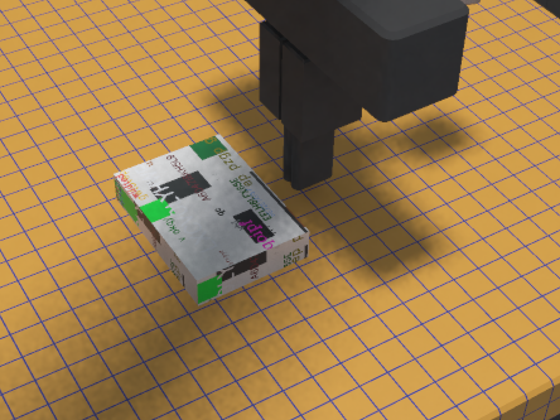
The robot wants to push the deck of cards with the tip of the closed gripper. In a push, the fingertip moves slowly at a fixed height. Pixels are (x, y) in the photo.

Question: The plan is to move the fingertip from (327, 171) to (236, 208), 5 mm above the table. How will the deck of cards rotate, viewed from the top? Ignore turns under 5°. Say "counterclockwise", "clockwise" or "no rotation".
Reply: no rotation
